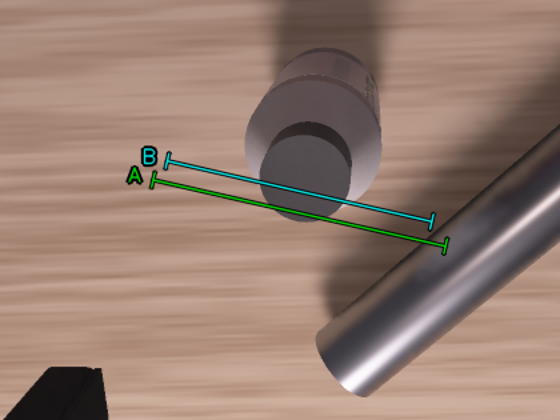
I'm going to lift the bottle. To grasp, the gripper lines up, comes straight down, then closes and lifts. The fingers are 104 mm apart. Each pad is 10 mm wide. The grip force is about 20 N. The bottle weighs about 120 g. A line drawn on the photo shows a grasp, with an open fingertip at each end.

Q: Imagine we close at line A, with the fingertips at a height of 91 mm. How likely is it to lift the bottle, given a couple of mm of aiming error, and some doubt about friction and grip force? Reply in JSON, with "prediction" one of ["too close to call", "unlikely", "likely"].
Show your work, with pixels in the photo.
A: Open fingertips: (153, 179) and (445, 246)
Way in: clear.
The fingers overlap it by 3 mm from their tips.
They only catch its edge, so the first finger pushes it aside.
Answer: {"prediction": "unlikely"}
